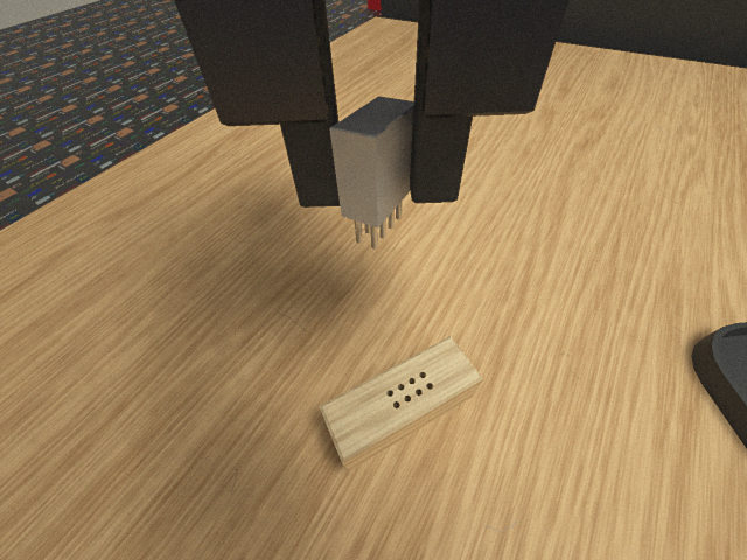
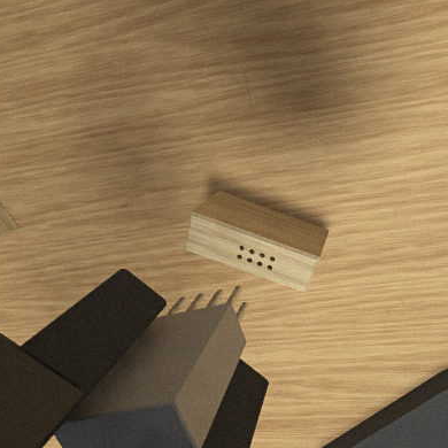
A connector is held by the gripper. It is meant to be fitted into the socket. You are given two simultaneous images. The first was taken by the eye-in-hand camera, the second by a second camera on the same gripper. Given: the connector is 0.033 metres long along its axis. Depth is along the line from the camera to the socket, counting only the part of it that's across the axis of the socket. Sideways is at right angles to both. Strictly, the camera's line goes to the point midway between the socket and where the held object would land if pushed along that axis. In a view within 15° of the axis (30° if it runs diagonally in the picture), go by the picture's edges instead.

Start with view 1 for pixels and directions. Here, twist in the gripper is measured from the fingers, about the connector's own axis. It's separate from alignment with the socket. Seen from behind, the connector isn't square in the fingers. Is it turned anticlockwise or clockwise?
clockwise
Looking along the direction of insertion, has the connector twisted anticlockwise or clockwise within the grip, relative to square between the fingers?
clockwise
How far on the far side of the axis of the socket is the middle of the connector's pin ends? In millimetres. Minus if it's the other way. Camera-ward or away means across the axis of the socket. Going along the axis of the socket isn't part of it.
29.5
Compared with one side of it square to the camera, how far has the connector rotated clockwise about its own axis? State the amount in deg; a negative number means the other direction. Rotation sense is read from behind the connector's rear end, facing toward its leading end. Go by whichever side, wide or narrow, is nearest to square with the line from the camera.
30
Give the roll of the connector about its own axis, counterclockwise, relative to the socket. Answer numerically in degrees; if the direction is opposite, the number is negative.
33
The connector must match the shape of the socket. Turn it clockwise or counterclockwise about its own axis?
Clockwise
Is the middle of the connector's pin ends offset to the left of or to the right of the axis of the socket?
Left
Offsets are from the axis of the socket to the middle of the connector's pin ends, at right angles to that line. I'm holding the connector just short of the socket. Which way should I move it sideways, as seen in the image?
Right.
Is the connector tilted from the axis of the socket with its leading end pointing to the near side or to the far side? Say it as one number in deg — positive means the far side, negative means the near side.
-6
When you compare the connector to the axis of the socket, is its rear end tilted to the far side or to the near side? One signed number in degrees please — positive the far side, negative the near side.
6
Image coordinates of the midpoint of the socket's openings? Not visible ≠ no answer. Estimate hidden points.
[409, 389]
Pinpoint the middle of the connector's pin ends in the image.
[379, 229]
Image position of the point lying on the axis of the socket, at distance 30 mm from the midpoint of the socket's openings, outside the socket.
[413, 360]
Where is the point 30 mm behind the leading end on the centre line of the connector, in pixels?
[377, 127]
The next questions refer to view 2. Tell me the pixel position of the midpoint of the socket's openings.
[255, 258]
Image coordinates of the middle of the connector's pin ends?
[214, 302]
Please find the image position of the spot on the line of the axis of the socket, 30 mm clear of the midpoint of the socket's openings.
[224, 303]
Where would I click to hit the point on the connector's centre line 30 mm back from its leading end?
[136, 420]
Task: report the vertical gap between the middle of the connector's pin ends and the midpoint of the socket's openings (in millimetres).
59.2 mm
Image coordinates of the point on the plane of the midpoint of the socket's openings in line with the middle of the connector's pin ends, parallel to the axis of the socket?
[283, 206]
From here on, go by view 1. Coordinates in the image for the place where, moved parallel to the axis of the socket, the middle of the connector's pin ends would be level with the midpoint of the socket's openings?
[384, 322]
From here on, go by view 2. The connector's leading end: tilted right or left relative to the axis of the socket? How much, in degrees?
Left, 2°
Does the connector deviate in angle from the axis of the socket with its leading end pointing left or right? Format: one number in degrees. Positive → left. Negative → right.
2
